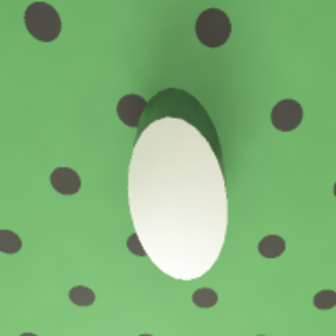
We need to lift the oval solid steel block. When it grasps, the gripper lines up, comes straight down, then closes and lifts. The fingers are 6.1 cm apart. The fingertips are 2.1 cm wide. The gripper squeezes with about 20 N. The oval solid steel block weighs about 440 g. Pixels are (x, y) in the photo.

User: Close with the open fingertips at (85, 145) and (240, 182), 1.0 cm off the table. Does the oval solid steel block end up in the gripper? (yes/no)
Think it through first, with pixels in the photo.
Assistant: Way in: clear.
The fingers overlap it by 2.0 cm from their tips.
Width at the pads: 3.8 cm
Once gripped, the pads press on it about 5° from head-on.
Weight: about 440 g
Center of mass: (179, 187), 0.6 cm horizontally from the middle of where it's gripped
The pads can hold that.
Answer: yes
